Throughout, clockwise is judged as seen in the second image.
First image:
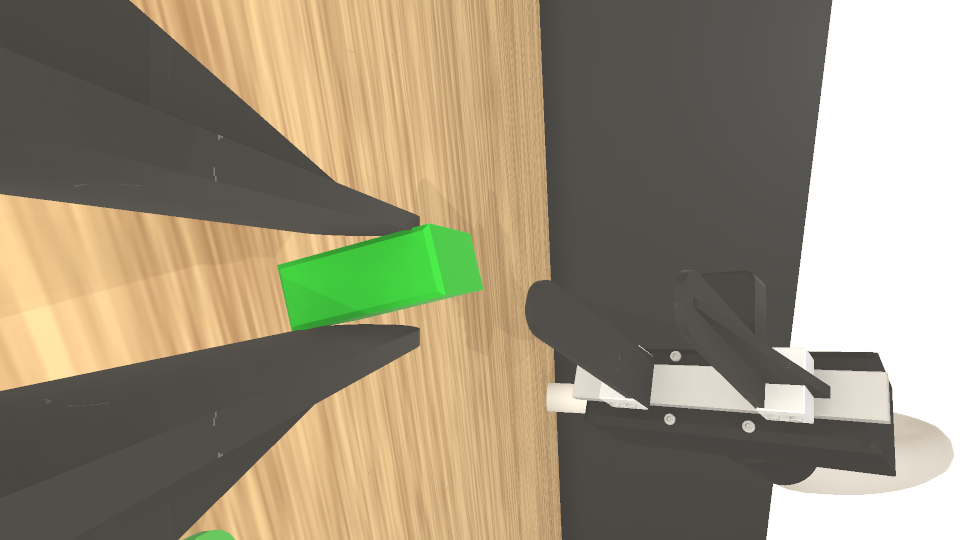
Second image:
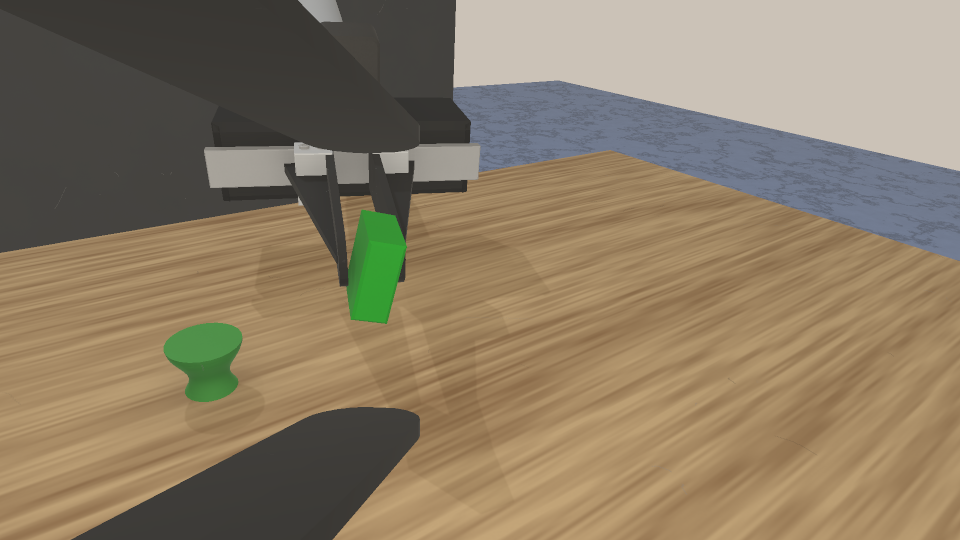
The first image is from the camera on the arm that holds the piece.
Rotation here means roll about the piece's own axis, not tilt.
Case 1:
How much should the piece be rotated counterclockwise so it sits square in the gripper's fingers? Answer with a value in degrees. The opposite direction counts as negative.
13.8
